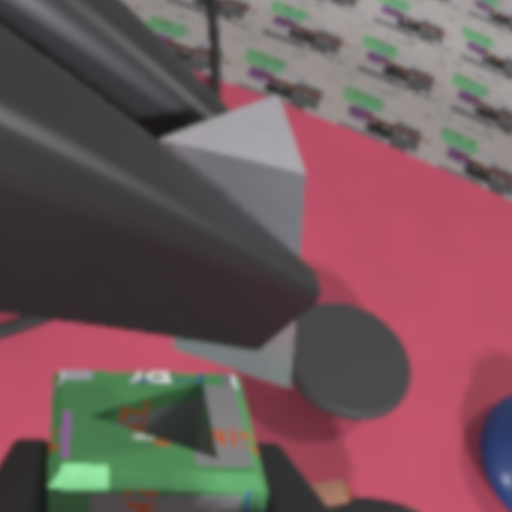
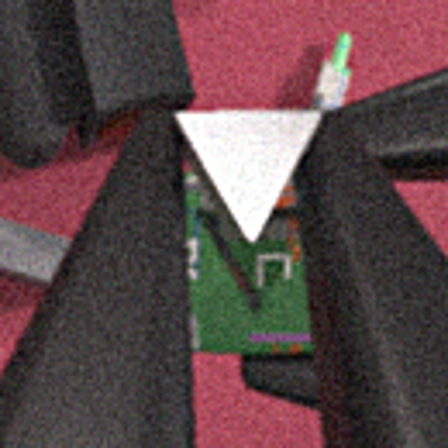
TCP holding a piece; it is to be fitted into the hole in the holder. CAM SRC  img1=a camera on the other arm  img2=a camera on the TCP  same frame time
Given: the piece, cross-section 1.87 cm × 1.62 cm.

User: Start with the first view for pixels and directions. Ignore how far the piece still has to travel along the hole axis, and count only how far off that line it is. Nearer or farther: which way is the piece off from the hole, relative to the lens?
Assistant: Farther
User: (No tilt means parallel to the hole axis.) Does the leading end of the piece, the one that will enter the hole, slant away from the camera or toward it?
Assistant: away
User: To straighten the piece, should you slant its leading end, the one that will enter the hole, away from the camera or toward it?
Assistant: toward
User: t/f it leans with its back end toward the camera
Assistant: true
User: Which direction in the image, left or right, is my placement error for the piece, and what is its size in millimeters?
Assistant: Right, 10 mm
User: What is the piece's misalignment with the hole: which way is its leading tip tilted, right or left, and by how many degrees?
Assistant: Right, 4.6 degrees
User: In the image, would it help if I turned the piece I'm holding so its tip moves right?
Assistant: No
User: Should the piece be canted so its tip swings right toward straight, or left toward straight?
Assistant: Left
